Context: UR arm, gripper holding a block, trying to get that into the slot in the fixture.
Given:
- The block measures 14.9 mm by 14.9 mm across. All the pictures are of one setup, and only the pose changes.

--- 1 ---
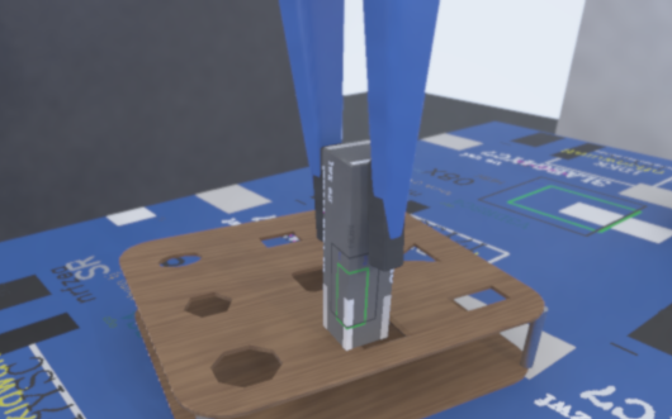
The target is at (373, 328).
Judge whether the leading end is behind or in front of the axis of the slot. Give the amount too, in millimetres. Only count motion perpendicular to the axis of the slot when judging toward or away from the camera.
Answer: In front, 3 mm

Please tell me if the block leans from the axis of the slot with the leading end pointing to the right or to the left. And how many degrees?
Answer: Left, 1.7 deg

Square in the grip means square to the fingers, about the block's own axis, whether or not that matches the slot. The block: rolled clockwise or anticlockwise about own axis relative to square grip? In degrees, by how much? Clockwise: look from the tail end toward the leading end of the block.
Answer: Clockwise, 7.1 deg

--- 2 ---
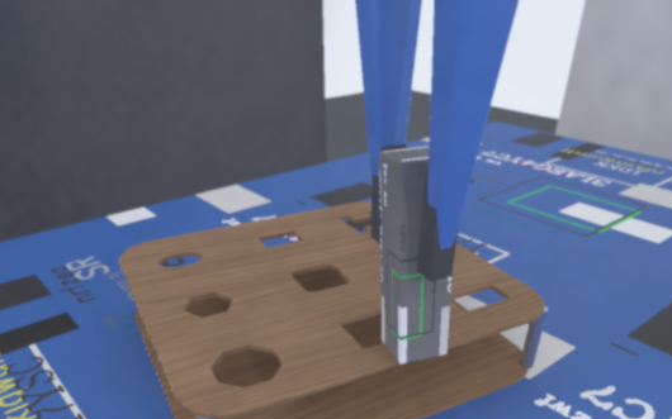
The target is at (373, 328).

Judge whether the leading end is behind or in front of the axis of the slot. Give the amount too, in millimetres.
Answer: In front, 11 mm

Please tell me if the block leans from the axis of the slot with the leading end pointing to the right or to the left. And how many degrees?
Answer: Right, 3.2 deg

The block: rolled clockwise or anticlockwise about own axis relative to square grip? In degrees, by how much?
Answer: Clockwise, 9.7 deg

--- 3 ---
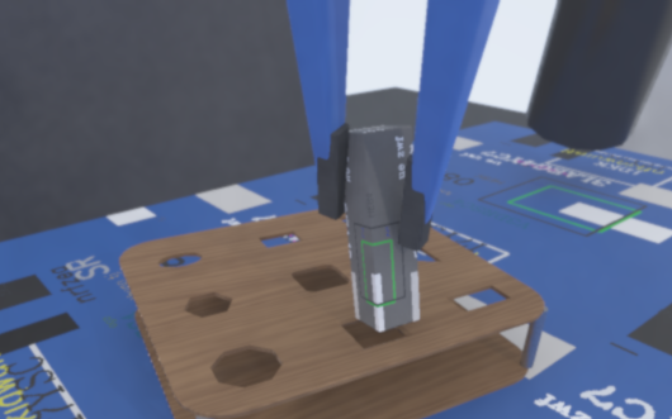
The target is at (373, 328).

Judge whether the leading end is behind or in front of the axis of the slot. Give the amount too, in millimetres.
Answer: 0 mm

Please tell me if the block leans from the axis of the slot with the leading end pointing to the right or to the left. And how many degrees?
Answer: Right, 6.3 deg

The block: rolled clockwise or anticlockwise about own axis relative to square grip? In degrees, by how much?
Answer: Clockwise, 32.4 deg

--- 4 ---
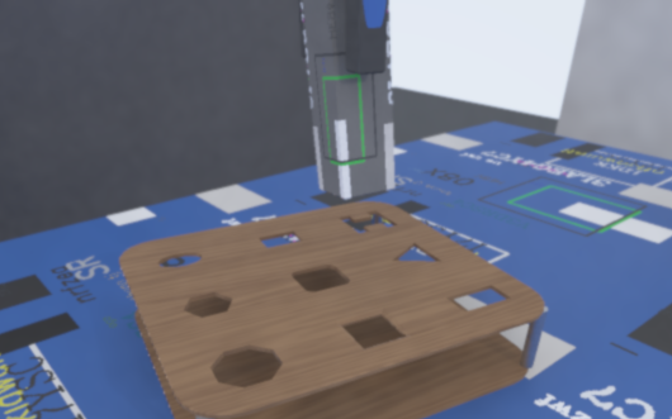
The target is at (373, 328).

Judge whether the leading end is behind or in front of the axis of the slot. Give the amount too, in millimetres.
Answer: In front, 3 mm

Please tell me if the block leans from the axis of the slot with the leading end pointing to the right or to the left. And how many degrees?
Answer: Right, 4.6 deg

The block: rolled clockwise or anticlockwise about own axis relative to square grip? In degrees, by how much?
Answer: Anticlockwise, 0.1 deg

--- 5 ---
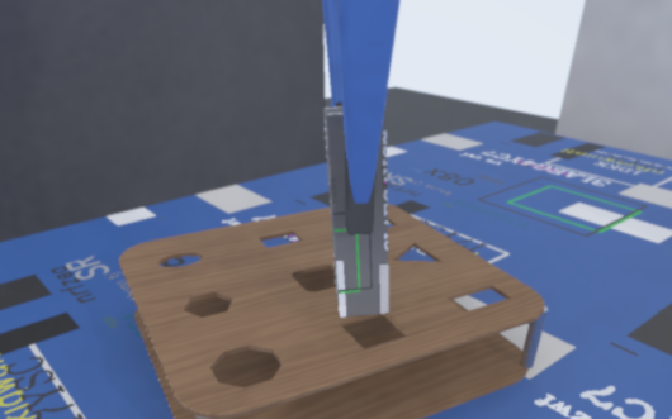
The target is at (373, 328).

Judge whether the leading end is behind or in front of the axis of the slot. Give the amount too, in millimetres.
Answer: 0 mm

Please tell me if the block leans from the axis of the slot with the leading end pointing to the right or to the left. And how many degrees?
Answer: Right, 3.2 deg

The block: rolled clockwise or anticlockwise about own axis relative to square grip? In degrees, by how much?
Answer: Clockwise, 2.0 deg

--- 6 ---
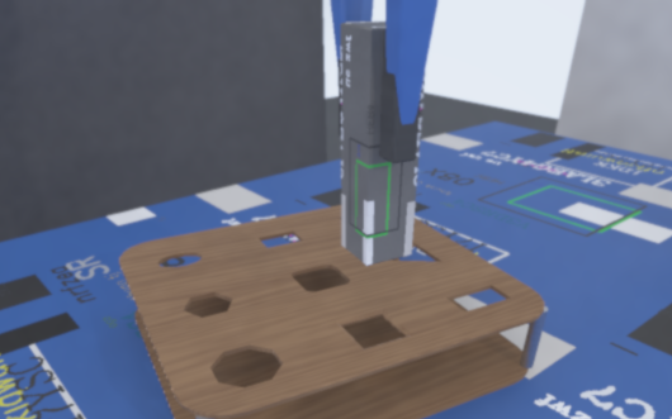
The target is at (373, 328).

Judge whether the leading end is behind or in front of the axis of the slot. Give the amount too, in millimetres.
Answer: 0 mm

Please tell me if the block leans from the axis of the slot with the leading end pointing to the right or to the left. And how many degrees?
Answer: 0.0 deg

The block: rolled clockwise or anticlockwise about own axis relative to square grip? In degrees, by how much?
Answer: 0.0 deg

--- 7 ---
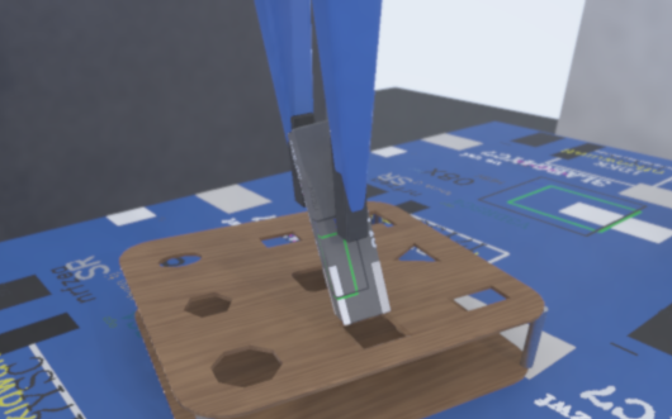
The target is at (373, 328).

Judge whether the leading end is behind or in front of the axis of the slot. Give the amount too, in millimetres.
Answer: 0 mm

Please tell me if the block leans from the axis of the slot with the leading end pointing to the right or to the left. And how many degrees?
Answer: Right, 14.5 deg

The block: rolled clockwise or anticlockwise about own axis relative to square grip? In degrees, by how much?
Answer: Clockwise, 11.9 deg

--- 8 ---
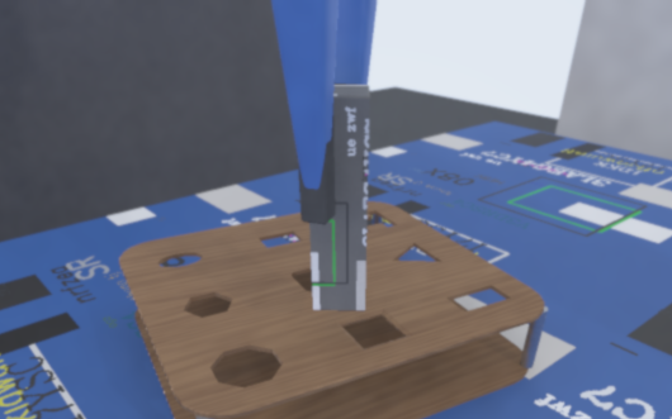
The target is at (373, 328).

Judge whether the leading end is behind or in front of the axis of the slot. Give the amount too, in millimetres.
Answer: In front, 6 mm

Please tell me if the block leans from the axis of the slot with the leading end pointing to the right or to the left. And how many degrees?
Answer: 0.0 deg

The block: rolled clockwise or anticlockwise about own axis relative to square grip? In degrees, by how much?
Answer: Anticlockwise, 16.2 deg
